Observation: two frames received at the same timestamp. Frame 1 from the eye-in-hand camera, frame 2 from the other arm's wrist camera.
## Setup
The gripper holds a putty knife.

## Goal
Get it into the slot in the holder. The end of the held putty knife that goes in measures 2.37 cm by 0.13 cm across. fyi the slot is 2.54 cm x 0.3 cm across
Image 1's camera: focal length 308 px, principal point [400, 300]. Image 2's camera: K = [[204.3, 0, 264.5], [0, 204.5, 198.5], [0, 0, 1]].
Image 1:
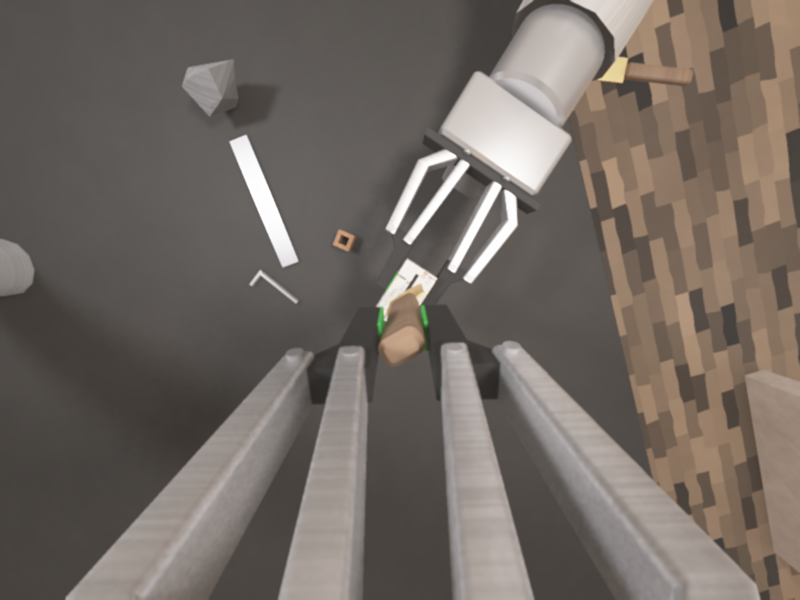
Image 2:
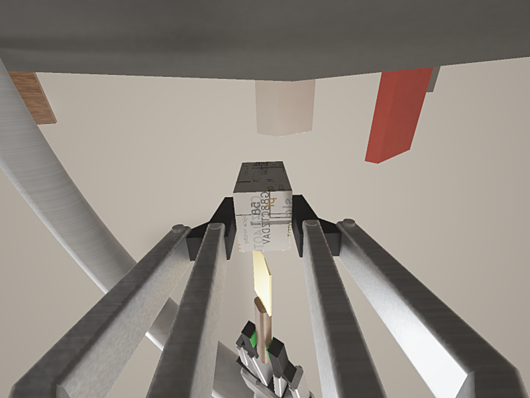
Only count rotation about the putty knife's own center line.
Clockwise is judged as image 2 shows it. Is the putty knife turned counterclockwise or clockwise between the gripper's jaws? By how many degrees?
29° clockwise

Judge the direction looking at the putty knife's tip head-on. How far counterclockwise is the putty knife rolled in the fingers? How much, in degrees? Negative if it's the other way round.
-29

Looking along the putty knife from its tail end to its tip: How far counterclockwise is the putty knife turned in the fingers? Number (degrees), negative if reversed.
29

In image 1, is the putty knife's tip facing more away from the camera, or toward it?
away

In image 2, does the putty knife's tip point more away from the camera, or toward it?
toward
